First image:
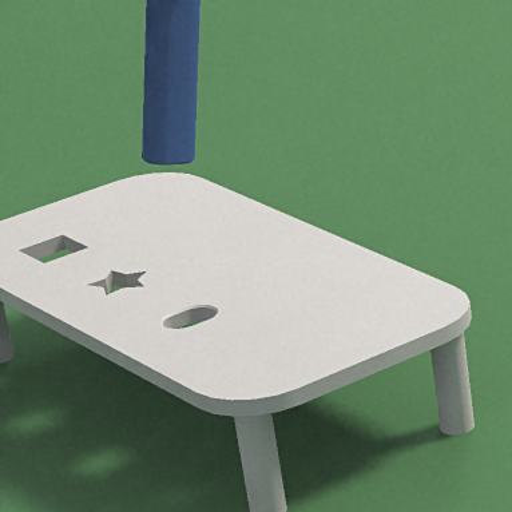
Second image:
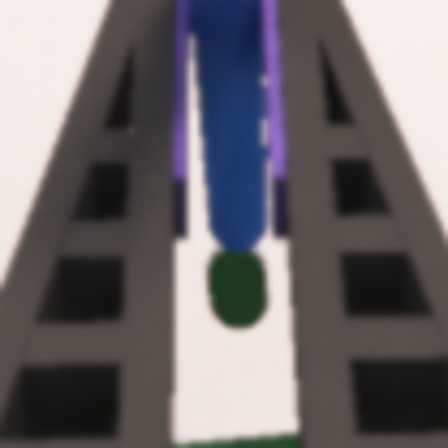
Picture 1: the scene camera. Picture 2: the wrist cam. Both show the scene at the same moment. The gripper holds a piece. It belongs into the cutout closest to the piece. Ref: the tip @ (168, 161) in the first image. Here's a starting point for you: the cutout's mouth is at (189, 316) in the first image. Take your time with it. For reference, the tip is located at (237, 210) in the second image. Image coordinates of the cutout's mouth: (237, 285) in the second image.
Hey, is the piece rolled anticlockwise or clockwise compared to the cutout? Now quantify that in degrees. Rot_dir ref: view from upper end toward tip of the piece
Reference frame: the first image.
4.1 deg clockwise
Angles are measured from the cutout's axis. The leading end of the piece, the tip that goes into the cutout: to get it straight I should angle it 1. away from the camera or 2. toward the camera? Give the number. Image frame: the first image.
1
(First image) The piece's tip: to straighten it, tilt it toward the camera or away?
Away, by 7.0°.
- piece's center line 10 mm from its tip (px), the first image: (170, 89)
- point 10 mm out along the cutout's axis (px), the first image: (177, 251)
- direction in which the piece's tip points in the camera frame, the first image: [-0.10, 0.94, 0.34]
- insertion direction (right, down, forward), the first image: [0.06, 0.87, 0.49]
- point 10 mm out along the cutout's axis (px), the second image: (237, 260)
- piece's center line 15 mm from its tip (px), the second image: (231, 117)
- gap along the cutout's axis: 23.3 mm
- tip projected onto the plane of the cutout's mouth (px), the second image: (236, 274)
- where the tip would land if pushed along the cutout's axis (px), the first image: (195, 314)
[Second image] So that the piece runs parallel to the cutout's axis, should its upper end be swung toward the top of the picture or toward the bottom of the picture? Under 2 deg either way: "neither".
down
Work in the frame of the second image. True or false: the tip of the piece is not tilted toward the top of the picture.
True
